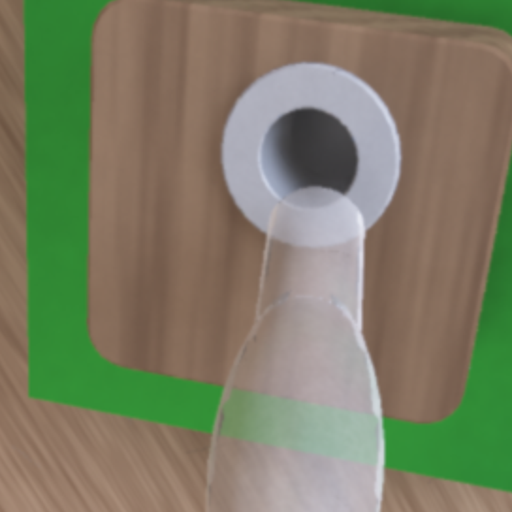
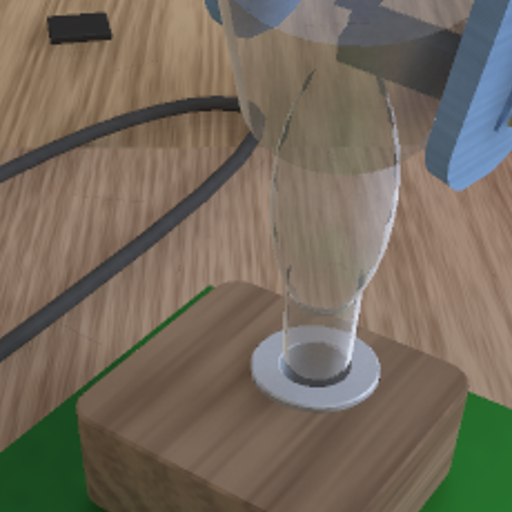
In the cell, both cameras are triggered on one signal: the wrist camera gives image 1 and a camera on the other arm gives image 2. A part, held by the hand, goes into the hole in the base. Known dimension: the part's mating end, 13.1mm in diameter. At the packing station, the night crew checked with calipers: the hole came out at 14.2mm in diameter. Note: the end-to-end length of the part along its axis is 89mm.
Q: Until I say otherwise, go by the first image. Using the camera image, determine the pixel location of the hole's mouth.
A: (308, 159)
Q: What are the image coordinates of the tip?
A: (316, 226)
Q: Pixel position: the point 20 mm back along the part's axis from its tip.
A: (308, 319)
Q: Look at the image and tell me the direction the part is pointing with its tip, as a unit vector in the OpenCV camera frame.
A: [0.06, -0.71, 0.70]
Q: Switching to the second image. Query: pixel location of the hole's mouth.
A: (314, 363)
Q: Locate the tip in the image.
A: (317, 351)
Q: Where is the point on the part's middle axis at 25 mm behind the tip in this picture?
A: (325, 275)
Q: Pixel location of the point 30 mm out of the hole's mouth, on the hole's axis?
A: (326, 234)
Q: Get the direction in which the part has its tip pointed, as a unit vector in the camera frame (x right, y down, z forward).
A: [0.07, 0.41, 0.91]
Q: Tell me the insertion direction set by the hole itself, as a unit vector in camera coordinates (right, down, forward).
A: [0.02, 0.71, 0.70]
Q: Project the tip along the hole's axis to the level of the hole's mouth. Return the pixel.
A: (313, 388)
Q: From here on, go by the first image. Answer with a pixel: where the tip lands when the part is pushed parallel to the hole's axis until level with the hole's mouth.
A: (329, 209)
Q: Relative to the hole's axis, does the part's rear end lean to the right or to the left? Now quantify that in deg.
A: 8 degrees right
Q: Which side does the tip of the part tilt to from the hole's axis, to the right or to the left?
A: Left
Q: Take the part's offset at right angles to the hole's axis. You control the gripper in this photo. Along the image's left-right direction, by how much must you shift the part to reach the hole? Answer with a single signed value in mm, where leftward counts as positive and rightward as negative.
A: +3.2 mm
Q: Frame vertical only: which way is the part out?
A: Toward the bottom
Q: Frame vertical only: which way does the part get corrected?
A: Toward the top
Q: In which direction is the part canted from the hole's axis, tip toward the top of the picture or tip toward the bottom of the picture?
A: Up
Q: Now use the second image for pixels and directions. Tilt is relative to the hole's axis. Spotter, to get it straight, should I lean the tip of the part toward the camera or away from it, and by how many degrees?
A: Toward the camera, 21°
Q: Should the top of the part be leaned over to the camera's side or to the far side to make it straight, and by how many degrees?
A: To the far side, 21 degrees.
